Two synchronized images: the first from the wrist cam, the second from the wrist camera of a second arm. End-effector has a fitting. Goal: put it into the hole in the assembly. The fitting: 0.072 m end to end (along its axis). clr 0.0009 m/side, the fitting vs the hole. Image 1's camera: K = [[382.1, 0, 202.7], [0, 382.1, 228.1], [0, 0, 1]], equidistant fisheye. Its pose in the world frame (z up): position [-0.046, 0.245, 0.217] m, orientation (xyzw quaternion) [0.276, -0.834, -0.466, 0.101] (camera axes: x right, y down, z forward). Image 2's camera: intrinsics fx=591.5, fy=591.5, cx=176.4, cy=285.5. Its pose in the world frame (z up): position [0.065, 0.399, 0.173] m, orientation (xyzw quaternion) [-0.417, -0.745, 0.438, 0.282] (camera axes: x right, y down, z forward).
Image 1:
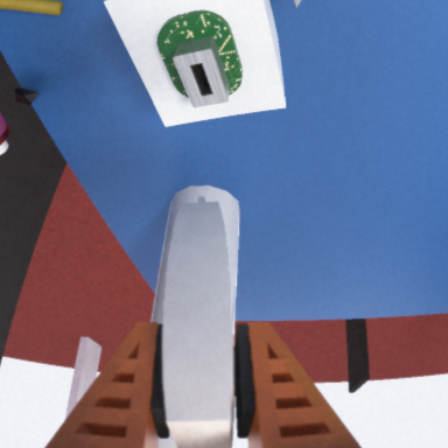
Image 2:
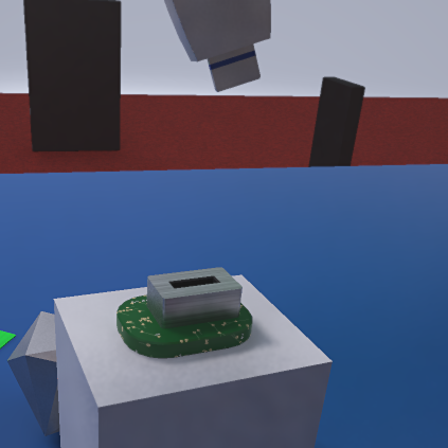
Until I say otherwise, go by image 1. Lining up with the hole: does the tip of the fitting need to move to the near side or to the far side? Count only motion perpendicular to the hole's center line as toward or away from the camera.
Near side
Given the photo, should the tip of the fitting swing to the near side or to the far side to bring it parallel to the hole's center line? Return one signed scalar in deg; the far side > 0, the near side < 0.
-19
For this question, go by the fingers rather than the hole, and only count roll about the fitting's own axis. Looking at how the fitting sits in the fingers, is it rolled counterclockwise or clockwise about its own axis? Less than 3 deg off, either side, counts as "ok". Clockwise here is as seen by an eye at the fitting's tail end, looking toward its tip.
Counterclockwise
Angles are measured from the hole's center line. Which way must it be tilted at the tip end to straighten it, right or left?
right
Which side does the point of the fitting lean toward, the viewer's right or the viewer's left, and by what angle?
The viewer's left, 3°
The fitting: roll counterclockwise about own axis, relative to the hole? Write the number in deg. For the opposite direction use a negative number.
-11
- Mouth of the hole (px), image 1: [201, 80]
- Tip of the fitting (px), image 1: [202, 212]
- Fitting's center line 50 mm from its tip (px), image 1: [202, 346]
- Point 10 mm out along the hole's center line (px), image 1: [199, 94]
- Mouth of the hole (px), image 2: [194, 282]
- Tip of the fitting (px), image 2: [238, 85]
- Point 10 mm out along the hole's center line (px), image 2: [196, 253]
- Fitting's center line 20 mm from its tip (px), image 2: [220, 9]
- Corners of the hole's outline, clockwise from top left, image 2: [170, 282], [213, 276], [218, 282], [175, 287]
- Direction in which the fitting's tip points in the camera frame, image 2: [0.28, 0.88, 0.39]
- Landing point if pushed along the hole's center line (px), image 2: [219, 274]
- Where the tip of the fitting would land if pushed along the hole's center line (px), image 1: [215, 97]
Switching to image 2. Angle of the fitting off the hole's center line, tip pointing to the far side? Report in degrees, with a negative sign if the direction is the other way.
-2
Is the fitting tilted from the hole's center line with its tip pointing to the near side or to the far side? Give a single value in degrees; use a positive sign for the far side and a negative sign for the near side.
-2
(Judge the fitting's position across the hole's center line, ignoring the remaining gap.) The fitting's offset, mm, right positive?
7.8 mm
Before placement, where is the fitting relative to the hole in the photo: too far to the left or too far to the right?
It's too far to the right.
